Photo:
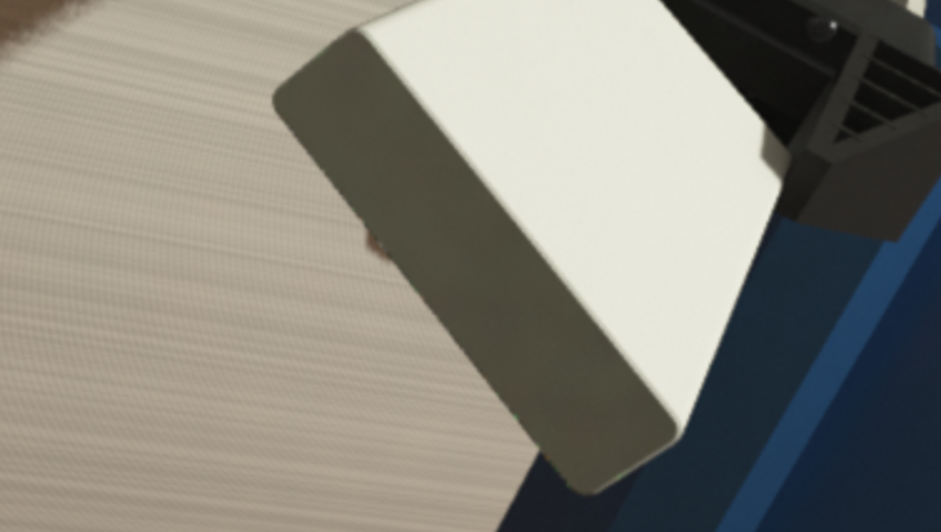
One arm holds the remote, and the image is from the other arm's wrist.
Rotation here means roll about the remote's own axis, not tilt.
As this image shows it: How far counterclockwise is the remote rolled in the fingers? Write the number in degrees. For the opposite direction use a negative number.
-21
